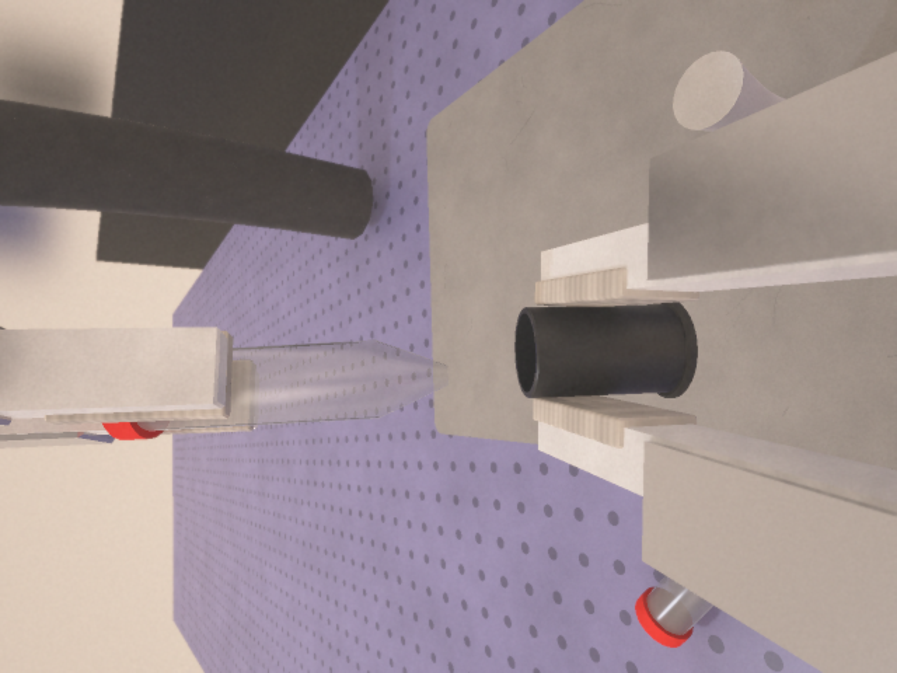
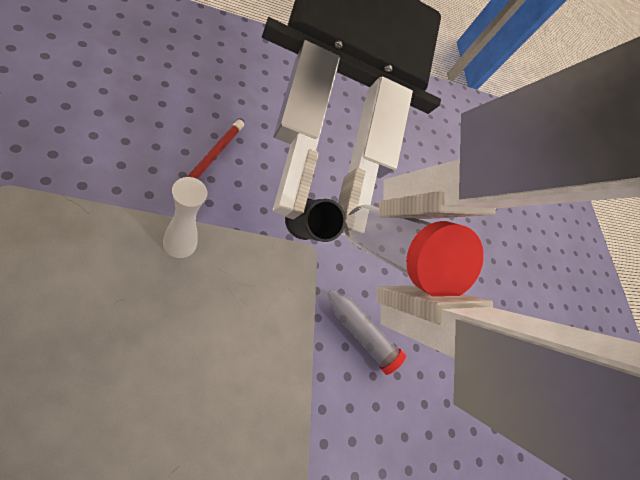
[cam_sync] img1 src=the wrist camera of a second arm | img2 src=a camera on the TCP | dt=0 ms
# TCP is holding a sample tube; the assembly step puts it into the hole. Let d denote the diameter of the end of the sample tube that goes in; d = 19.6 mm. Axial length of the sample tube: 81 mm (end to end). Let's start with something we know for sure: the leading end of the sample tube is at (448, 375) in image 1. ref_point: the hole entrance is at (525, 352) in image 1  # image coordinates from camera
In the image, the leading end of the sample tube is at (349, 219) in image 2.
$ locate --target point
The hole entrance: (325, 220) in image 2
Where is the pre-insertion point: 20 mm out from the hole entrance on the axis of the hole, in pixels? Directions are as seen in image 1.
(447, 355)

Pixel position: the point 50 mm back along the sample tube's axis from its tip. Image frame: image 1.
(248, 386)

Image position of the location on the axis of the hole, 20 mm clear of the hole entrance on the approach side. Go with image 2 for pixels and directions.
(339, 221)

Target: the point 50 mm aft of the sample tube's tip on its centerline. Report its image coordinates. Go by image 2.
(400, 241)

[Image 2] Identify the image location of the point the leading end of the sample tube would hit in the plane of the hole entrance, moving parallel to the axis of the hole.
(335, 218)

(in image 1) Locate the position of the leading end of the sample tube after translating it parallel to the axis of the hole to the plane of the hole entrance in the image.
(527, 372)

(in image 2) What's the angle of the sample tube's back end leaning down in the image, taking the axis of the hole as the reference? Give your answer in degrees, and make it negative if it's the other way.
8

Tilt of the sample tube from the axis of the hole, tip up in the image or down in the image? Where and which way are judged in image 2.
Up

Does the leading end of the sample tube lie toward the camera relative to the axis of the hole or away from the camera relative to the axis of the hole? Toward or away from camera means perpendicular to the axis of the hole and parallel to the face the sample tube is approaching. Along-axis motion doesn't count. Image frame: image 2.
Away

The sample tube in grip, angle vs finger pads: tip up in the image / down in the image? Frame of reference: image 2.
Up

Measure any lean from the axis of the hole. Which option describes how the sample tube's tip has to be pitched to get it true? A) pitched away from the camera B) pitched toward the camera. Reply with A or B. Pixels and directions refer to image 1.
A

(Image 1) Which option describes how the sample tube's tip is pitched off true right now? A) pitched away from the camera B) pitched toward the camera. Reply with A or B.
B
